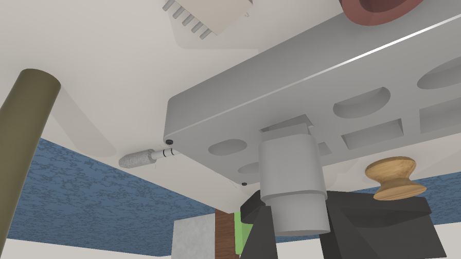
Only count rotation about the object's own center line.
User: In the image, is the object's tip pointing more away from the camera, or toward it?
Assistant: away
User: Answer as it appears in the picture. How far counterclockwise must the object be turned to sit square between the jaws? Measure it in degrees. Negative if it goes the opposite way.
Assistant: -29.2
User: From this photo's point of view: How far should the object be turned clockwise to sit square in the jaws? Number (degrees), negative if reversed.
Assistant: 29.2
